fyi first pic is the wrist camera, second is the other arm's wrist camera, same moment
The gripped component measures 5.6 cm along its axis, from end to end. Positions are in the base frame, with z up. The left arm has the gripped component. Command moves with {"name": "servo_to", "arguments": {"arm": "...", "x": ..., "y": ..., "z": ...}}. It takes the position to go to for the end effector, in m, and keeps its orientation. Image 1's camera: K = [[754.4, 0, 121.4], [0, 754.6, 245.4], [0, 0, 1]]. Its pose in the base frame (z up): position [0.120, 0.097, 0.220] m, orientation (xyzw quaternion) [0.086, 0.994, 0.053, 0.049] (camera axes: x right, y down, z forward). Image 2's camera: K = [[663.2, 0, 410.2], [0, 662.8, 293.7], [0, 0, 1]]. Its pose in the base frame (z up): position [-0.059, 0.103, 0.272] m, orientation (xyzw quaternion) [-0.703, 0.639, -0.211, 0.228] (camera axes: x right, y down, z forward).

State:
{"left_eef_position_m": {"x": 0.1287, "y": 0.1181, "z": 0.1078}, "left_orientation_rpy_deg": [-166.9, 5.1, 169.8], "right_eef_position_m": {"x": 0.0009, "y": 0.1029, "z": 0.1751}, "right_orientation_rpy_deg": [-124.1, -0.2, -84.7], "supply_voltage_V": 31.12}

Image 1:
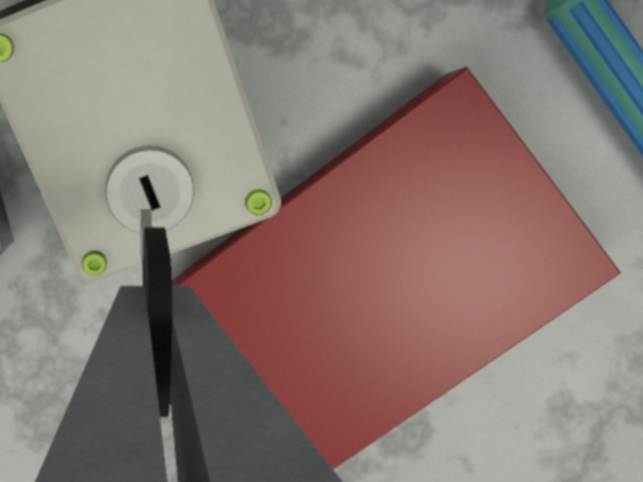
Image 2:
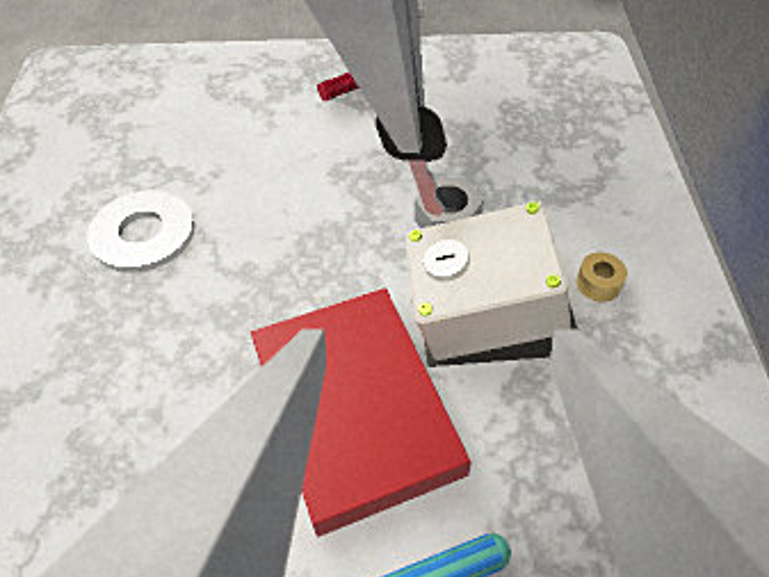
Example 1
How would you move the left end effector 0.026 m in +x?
{"name": "servo_to", "arguments": {"arm": "left", "x": 0.1547, "y": 0.1181, "z": 0.1078}}
